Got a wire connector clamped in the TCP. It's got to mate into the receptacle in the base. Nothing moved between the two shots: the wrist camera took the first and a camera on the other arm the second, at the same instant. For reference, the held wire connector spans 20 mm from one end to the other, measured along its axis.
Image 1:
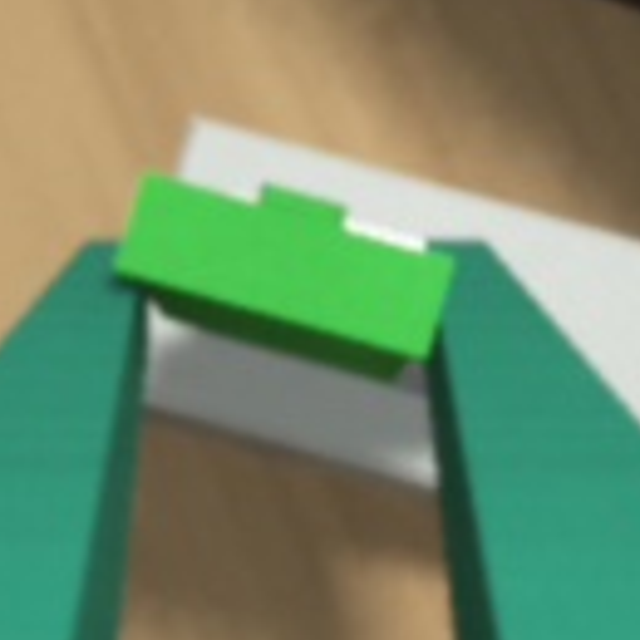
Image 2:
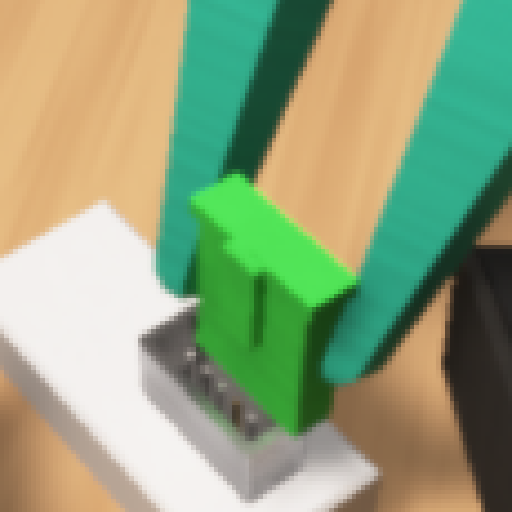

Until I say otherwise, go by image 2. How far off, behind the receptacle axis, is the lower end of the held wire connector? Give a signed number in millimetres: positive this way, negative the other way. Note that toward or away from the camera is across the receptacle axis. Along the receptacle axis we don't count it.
-0.7

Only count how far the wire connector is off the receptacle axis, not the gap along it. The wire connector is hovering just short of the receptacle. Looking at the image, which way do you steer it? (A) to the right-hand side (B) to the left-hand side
B

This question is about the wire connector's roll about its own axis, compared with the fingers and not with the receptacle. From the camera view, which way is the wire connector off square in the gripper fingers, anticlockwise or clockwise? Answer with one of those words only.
clockwise

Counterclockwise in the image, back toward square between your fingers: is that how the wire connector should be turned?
Yes

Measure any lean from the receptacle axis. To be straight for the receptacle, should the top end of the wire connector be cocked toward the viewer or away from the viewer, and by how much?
Toward the viewer, 4°

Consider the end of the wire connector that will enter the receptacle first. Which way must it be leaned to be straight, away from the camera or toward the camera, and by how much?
Away from the camera, 4°

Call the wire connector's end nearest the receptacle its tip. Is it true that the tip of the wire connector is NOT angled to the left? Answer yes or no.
no
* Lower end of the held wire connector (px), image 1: (287, 313)
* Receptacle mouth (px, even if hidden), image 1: (347, 286)
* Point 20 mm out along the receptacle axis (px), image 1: (353, 202)
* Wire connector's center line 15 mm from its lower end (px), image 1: (284, 276)
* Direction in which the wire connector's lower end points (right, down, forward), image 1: [0.01, 0.11, 0.99]
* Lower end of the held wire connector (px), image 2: (263, 379)
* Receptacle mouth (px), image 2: (220, 376)
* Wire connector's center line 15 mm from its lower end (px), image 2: (270, 273)
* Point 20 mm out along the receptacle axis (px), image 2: (217, 243)
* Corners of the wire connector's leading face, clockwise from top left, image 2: (194, 343), (233, 321), (333, 416), (294, 441)
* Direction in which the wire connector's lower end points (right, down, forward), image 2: [-0.01, 0.65, 0.76]
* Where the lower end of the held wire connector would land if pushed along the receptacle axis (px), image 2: (262, 382)
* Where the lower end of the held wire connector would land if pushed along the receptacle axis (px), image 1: (287, 315)

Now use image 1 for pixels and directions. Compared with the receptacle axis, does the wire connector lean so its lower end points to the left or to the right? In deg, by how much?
0°
